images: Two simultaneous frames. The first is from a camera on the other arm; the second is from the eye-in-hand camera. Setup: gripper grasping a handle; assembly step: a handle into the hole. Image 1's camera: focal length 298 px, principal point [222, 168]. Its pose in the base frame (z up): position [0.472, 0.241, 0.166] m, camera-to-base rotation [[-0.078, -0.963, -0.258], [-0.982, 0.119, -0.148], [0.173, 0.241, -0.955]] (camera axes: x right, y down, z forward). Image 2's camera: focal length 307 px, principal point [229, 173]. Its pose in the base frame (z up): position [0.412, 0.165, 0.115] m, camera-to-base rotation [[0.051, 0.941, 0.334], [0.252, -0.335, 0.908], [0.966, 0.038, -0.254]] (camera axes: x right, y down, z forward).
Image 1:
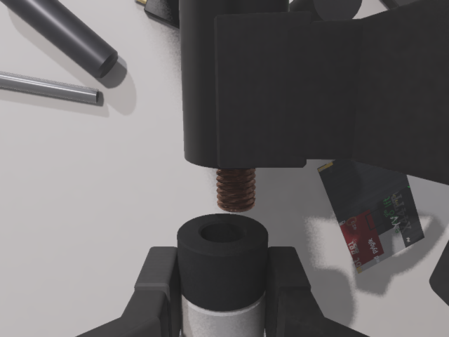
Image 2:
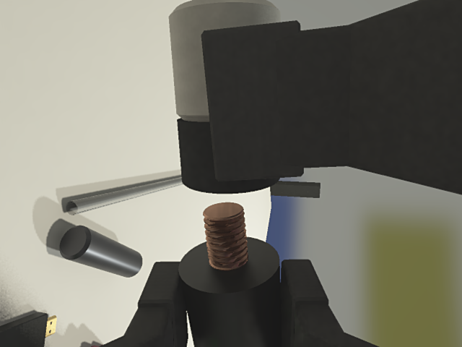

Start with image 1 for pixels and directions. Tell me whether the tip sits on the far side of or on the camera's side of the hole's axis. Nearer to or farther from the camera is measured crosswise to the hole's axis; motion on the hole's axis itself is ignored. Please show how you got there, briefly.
Image 1: tip at [236, 204], hole at [222, 230]
Image 2: tip at [223, 209], hole at [230, 178]
Let g be the gap along the axis, d the offset away from image 1's camera, and s the offset to the right in image 1
s ≈ 3.4 mm
In image 1 it looks 6.5 mm out along the axis: 0.9 g + 0.44 d - 0.01 s = 6.5
In image 2 it looks -2.1 mm across the axis (right is positive): -1.0 d - 0.06 s = -2.1
Solving: g = 6.3 mm, d = 1.9 mm
=> far side
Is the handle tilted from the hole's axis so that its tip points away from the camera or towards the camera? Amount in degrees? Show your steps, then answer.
If it were straight, the handle would be seen about 69° from end-on
It's seen about 65° from end-on
Its tail end leans 69 - 65 = 4° towards the camera, so its tip points away from the camera
=> 4 degrees away
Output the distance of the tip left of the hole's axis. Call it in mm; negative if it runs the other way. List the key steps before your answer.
Tip at [236, 204], hole at [222, 230]
Gap along the axis ≈ 6.4 mm
Pushed straight in, it lands at [235, 227]
Its miss has a component of 13.3 px right
Scale that way ≈ 3.87 px/mm
Offset = 13.3 / 3.87 = 3.4 mm
=> -3.4
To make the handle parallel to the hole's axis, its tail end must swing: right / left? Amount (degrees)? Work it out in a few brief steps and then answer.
Tip at [236, 204]
30 mm back along its center line: [234, 82]
If it were straight, that would be at [237, 82]
The difference has a component of 3.2 px left
At about 4.39 px/mm, that's 3.2 / 4.39 = 0.7 mm
Its tail end leans asin(0.7 / 30) = 1° that way, so its tip points right
=> 1 degree right
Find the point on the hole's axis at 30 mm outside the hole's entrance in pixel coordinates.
[222, 111]
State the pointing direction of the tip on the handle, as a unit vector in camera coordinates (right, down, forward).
[0.03, 0.95, 0.31]
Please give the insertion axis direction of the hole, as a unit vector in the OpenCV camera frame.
[0.00, 0.97, 0.25]
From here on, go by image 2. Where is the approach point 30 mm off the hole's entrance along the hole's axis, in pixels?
[234, 288]
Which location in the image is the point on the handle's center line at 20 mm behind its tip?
[231, 282]
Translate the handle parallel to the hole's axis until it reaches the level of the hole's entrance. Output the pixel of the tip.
[222, 183]
